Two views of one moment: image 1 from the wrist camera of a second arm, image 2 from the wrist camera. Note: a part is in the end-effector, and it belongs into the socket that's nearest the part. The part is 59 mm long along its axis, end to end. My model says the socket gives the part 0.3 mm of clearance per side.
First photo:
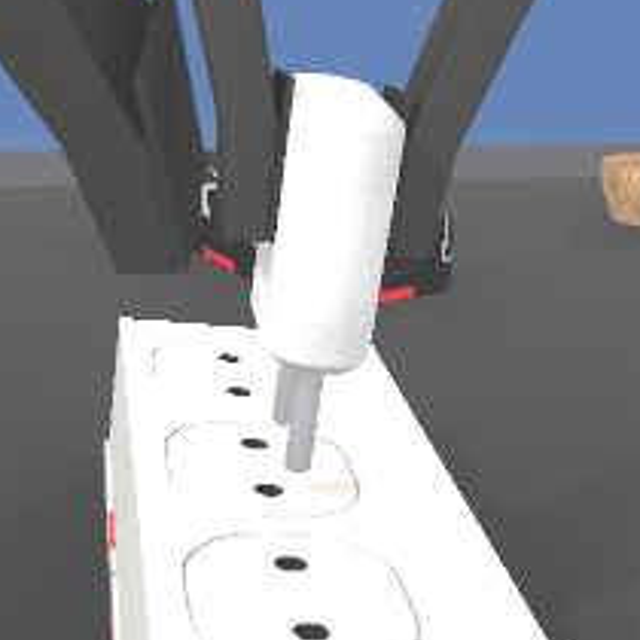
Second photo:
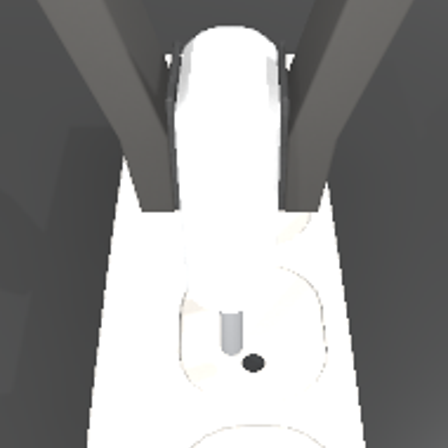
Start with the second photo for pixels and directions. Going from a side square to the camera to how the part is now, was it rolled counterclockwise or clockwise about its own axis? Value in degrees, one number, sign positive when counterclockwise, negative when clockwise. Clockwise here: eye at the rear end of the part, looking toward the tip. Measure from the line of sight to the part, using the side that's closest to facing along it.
-1.4
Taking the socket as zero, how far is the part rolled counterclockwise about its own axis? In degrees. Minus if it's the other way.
-1.3
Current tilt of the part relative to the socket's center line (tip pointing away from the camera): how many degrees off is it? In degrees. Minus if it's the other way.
-1.0
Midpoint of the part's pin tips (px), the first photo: x=290, y=444
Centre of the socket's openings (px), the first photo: x=261, y=466
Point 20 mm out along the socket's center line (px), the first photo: x=275, y=353
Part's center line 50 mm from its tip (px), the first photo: x=333, y=149
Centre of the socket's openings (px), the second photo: x=252, y=328
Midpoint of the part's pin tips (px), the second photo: x=232, y=314
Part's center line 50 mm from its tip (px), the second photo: x=229, y=116
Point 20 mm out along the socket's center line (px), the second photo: x=253, y=263
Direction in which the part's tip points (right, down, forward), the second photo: [0.00, 0.70, 0.72]
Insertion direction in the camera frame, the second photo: [-0.01, 0.68, 0.73]
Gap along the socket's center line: 4 mm
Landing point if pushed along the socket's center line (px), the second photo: x=232, y=327
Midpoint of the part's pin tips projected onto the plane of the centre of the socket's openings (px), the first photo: x=286, y=467
